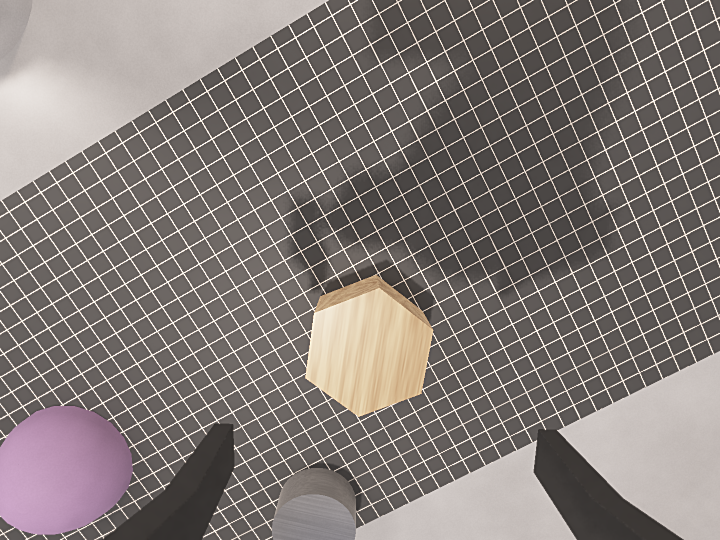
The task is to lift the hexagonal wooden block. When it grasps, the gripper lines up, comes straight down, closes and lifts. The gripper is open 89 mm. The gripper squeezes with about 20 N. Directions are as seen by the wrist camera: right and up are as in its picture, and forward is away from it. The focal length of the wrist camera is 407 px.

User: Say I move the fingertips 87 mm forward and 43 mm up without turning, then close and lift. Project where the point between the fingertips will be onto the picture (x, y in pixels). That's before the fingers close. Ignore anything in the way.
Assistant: (375, 288)

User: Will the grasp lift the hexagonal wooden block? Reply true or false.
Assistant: false

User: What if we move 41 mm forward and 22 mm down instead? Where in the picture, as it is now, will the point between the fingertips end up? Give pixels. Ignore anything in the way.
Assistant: (379, 460)

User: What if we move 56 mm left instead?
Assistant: (195, 448)

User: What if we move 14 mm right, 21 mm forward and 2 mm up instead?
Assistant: (420, 417)

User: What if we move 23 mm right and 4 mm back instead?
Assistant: (468, 455)

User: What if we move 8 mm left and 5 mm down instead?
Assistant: (357, 464)

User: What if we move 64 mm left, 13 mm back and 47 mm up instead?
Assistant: (144, 292)

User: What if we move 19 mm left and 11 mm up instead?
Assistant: (319, 412)

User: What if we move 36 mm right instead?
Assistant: (508, 448)
